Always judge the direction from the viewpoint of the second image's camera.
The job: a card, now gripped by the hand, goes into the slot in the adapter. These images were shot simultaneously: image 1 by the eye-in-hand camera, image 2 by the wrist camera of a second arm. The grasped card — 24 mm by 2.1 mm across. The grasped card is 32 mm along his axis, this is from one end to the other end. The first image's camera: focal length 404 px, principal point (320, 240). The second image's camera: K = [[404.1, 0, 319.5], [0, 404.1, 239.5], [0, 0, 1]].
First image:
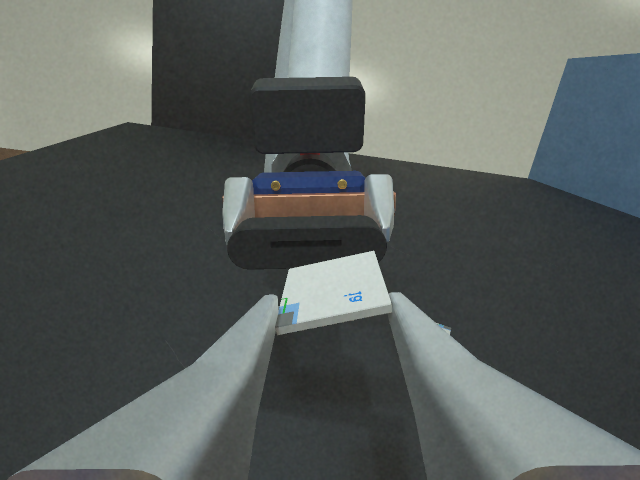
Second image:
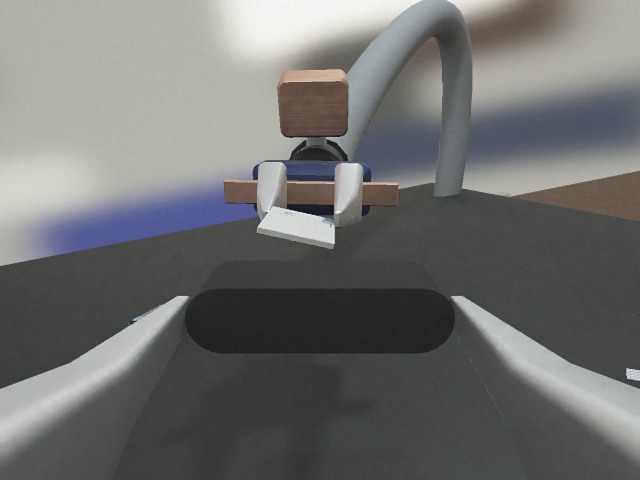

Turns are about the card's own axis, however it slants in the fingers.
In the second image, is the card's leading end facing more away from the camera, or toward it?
Toward
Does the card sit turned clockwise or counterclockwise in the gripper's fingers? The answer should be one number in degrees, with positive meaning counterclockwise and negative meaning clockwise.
-12
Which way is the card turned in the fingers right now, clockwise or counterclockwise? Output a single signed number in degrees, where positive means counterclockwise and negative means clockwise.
-12
